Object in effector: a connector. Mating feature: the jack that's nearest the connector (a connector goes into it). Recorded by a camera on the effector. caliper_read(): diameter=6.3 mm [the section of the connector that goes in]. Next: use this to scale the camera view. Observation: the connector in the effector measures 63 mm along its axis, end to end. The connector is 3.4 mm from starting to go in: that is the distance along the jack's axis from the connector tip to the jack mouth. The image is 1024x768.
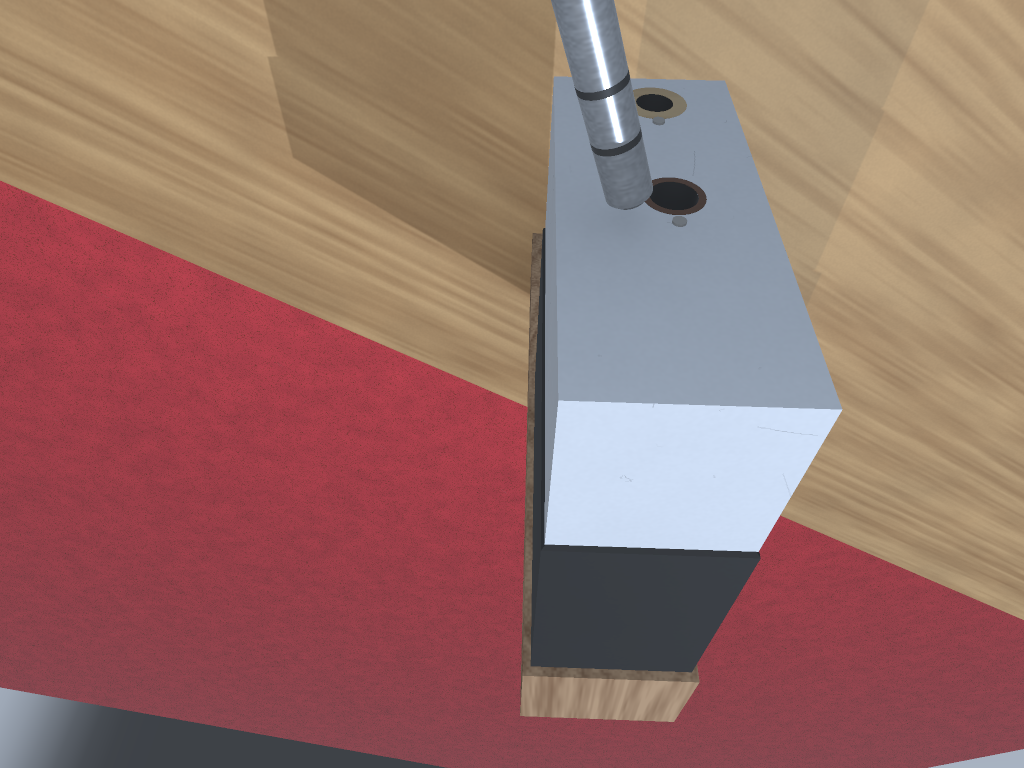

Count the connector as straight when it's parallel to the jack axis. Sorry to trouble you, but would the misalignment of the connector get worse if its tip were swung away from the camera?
Yes
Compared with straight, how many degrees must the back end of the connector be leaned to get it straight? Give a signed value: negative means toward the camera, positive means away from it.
+6°
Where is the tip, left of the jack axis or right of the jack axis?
Left
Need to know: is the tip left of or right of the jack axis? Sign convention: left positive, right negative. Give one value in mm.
5.7
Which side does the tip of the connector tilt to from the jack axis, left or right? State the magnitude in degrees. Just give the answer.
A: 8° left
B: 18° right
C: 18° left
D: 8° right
B
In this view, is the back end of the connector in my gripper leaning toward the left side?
Yes
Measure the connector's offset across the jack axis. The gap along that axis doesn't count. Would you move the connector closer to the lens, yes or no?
No
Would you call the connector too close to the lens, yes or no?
Yes
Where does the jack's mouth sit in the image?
[673, 195]
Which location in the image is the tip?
[630, 198]
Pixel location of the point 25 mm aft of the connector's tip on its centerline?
[585, 11]
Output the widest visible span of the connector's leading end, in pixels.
34 px
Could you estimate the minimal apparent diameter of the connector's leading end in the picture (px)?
20 px
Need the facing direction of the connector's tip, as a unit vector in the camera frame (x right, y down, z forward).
[0.32, 0.61, 0.73]
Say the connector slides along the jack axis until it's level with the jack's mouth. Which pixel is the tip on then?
[626, 220]
